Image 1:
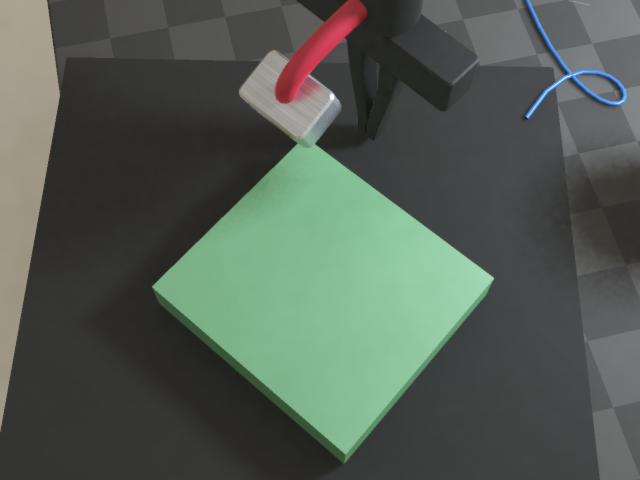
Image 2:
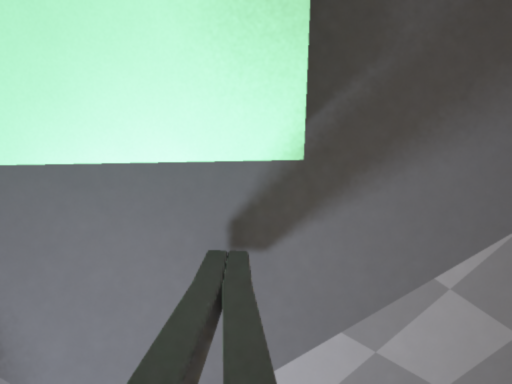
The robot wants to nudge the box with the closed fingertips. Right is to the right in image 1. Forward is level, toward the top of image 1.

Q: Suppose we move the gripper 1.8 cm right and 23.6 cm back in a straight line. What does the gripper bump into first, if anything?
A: The box
